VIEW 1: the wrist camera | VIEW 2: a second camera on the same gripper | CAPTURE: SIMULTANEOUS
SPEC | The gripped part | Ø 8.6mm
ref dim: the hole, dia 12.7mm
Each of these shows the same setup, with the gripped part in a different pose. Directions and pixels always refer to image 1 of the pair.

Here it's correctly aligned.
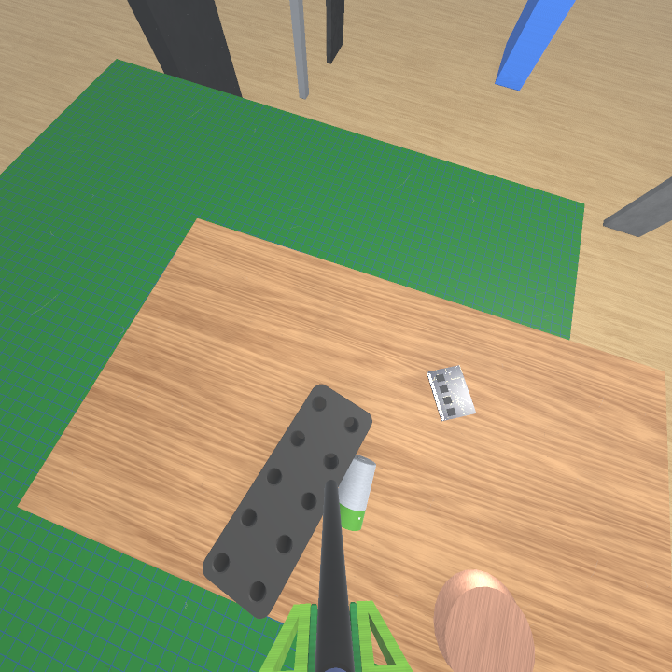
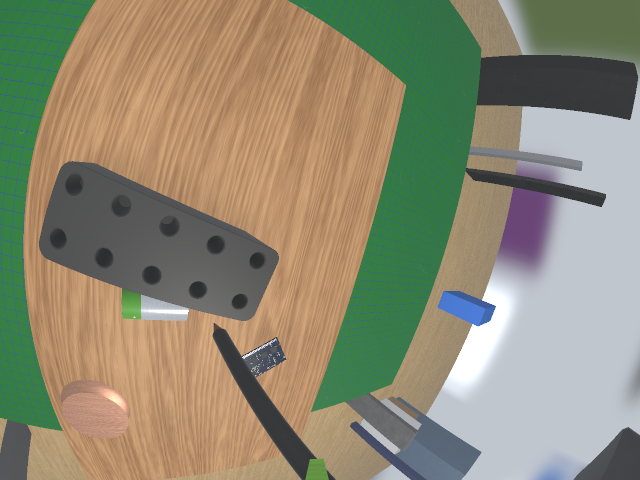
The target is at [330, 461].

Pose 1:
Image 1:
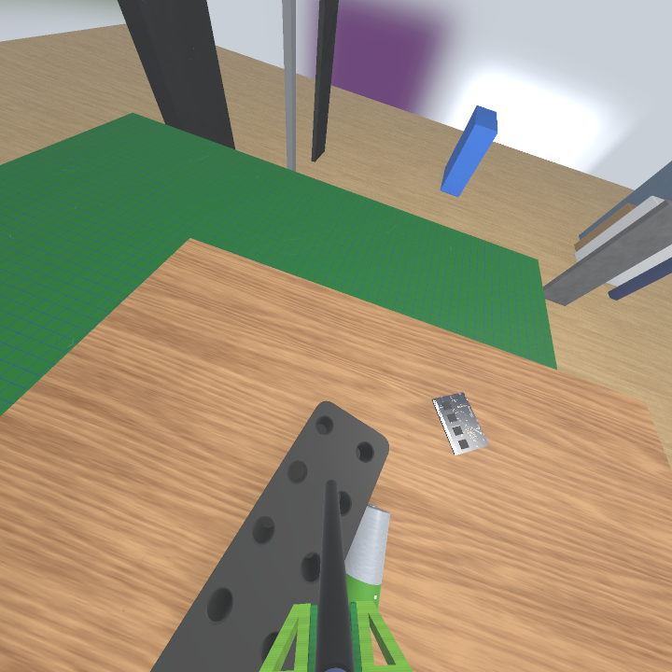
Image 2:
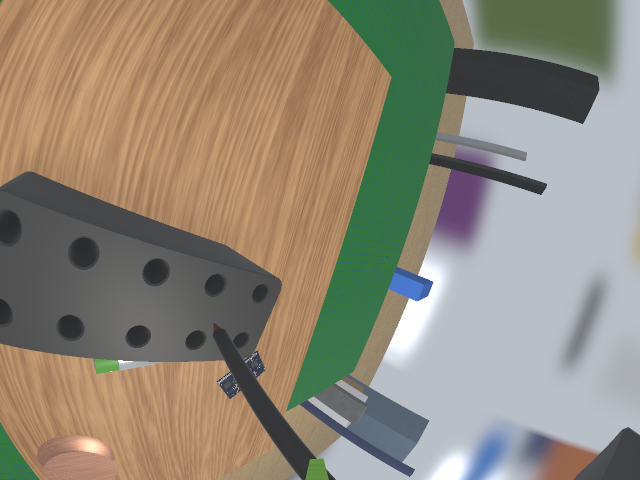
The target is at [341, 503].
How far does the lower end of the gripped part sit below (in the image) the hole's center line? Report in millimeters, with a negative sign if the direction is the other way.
-13.3
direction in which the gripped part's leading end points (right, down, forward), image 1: [-0.03, 0.26, 0.97]

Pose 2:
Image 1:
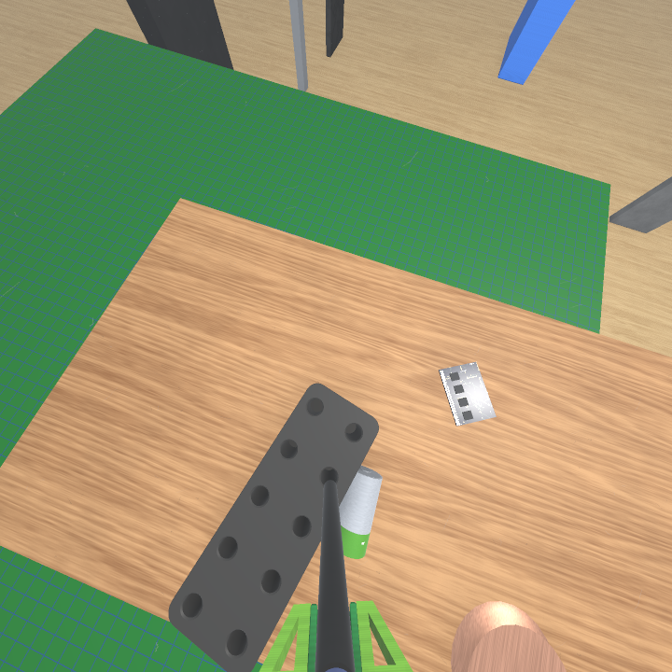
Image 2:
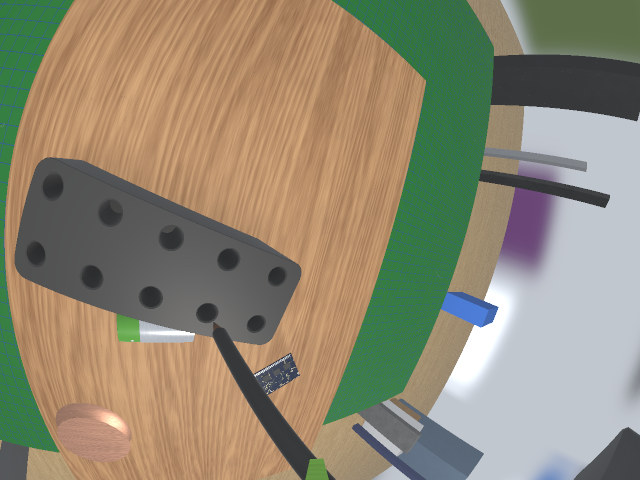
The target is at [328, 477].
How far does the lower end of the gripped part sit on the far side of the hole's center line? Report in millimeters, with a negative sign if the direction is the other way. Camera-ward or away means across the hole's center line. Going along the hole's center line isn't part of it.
-1.2
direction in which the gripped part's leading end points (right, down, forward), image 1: [-0.03, 0.26, 0.97]

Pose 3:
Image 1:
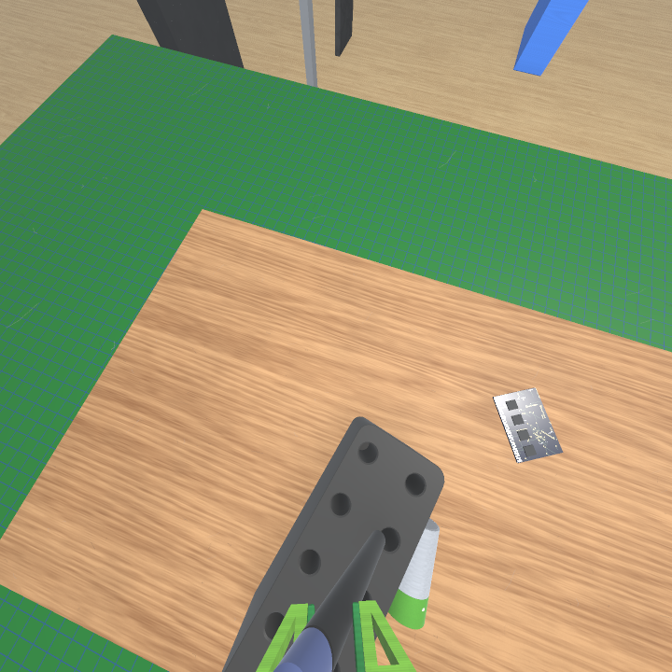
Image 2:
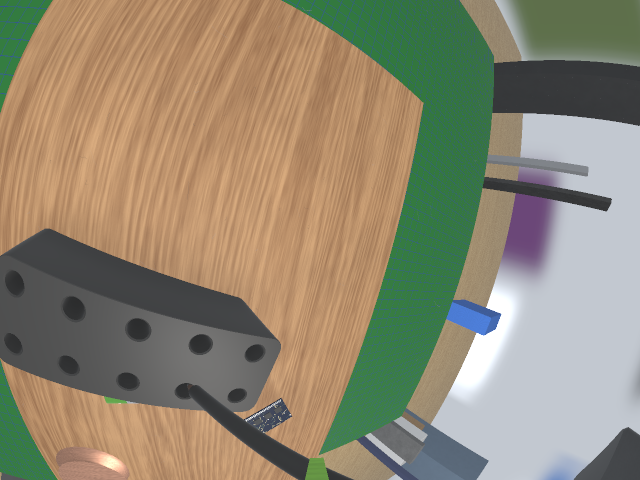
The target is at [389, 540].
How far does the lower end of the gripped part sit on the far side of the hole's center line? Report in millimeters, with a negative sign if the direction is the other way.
-4.7
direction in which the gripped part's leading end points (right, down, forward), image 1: [0.28, 0.50, 0.82]

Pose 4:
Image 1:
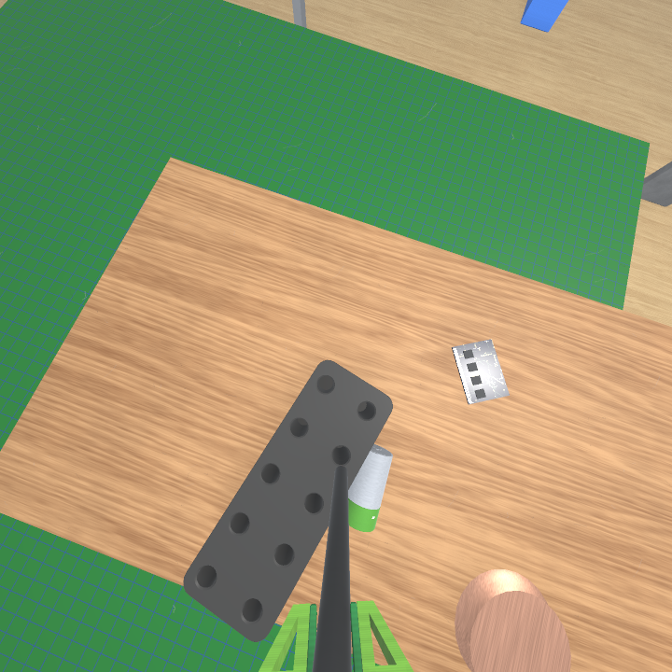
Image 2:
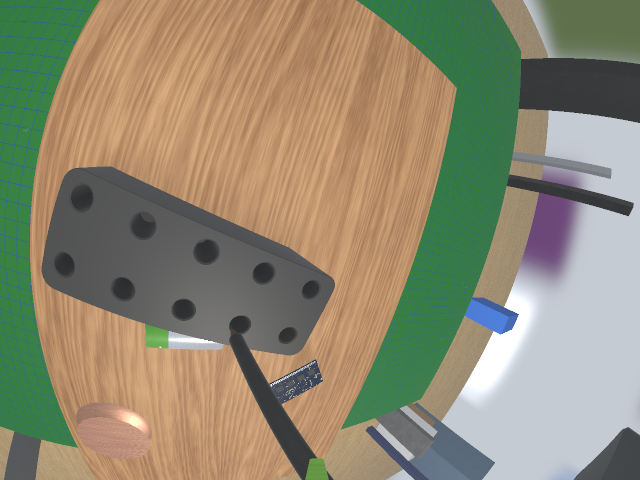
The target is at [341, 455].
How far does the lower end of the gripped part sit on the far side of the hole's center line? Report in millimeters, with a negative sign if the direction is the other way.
5.9
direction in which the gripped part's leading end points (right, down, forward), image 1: [0.04, 0.17, 0.99]
